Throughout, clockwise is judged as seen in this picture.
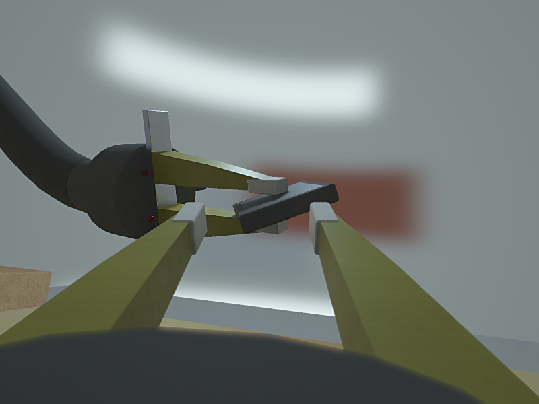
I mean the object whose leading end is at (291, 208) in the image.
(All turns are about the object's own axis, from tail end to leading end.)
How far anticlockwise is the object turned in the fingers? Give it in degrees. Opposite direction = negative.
+15
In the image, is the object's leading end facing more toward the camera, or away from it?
toward
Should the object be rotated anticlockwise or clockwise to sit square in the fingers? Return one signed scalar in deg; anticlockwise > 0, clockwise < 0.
-15
